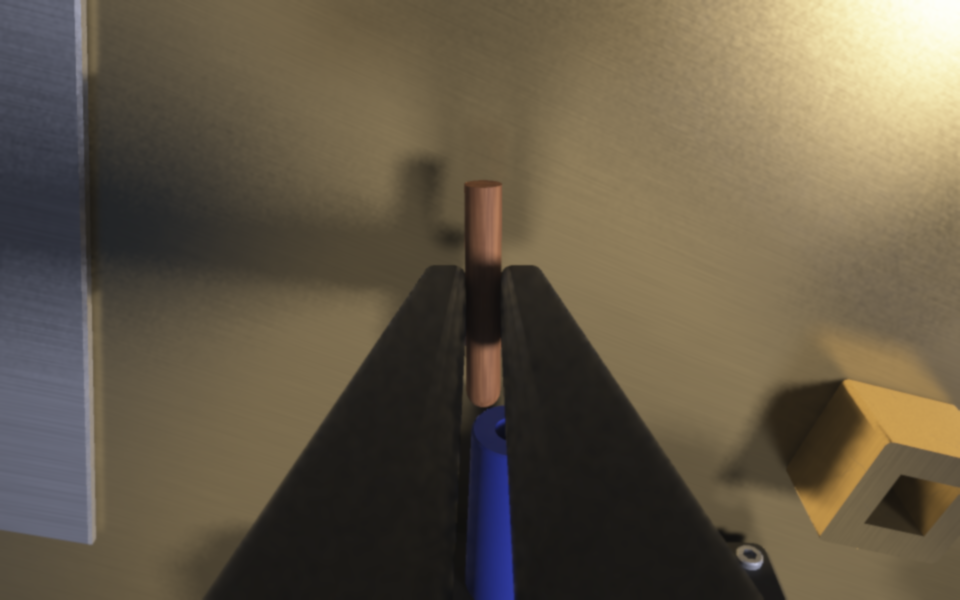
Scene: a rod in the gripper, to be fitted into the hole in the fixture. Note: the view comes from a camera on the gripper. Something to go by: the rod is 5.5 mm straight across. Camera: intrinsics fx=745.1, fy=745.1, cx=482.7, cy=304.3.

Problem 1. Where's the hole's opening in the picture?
(513, 429)
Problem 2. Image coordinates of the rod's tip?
(483, 404)
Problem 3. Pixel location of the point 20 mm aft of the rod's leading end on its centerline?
(483, 288)
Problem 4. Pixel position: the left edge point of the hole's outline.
(494, 428)
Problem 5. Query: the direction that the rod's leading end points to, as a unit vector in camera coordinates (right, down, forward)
[0.00, 0.94, 0.35]
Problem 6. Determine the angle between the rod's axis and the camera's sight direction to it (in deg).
62
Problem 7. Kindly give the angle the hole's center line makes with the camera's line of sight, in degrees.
50
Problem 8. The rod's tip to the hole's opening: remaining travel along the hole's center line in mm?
9 mm
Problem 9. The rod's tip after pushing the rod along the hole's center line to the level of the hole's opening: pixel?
(481, 445)
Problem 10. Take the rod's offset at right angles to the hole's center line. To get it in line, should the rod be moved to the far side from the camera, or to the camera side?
To the far side from the camera, 5 mm.
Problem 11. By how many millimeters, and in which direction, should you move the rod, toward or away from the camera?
5 mm away from the camera
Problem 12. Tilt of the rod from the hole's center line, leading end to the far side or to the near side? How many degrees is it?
10 degrees to the near side
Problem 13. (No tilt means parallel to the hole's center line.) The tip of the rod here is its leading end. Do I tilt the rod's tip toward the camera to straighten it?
No.
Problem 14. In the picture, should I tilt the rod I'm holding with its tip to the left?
Yes
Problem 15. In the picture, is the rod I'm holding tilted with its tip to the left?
No
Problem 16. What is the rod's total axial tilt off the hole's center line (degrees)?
10
